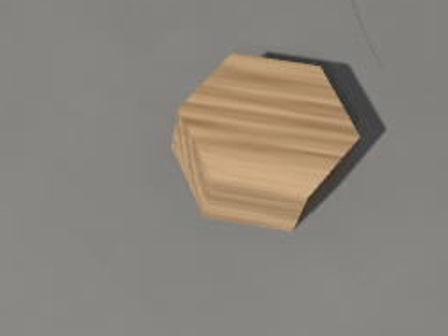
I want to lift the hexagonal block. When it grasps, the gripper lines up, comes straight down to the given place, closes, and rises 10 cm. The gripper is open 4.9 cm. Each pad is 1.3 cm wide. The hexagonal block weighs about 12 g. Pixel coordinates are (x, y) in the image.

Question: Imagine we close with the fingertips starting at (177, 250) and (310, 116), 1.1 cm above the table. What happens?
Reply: A finger hits the hexagonal block on the way in.
